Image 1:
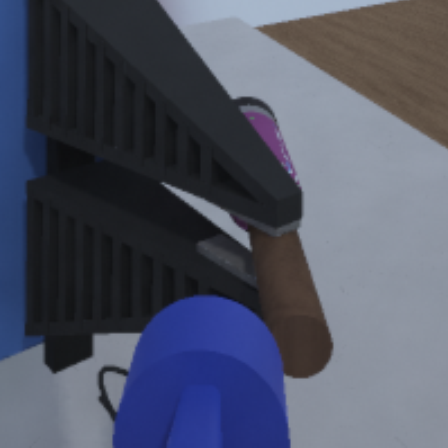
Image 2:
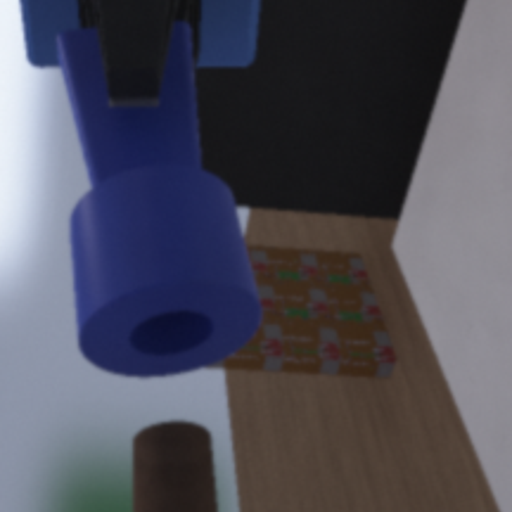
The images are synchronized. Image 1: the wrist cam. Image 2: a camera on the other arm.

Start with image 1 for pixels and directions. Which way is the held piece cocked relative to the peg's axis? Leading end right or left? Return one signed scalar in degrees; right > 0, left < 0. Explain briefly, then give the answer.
Leading end at (207, 373)
10 mm back along its center line: (203, 417)
If it were straight, that would be at (209, 425)
The difference has a component of 4.7 px left
At about 8.57 px/mm, that's 4.7 / 8.57 = 0.5 mm
Its tail end leans asin(0.5 / 10) = 3° that way, so its leading end points right
So: 3
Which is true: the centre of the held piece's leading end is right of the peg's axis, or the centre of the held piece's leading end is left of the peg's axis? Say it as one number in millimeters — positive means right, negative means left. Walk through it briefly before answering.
Leading end at (207, 373), peg at (300, 346)
Gap along the axis ≈ 5.2 mm
Pushed straight on, it lands at (206, 349)
Its miss has a component of 94.1 px left
Scale that way ≈ 7.33 px/mm
Offset = 94.1 / 7.33 = 12.8 mm
So: -12.8
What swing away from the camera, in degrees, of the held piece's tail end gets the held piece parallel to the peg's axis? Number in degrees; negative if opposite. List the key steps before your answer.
Leading end at (207, 373)
10 mm back along its center line: (203, 417)
If it were straight, that would be at (209, 425)
The difference has a component of 9.0 px closer to the camera
At about 8.43 px/mm, that's 9.0 / 8.43 = 1.1 mm
Its tail end leans asin(1.1 / 10) = 6° that way, so its leading end points farther from the camera
So: 6
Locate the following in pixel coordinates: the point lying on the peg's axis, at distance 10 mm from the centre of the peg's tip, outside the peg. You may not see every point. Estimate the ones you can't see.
(312, 393)
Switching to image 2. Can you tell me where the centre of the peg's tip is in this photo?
(172, 440)
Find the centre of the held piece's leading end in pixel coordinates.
(171, 333)
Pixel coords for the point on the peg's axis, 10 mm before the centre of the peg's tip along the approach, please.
(167, 358)
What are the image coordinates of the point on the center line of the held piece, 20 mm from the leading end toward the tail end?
(147, 185)
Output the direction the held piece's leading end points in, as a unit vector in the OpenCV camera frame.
[0.17, 0.69, -0.71]
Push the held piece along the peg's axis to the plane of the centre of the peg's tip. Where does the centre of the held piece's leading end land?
(174, 379)
